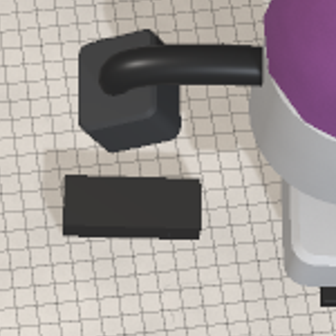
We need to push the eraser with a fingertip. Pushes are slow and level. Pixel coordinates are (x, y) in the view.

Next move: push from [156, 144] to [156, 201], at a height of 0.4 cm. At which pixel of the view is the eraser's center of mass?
[131, 207]

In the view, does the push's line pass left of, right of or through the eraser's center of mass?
Right of it

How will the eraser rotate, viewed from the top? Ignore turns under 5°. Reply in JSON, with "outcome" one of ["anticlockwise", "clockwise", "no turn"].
{"outcome": "clockwise"}
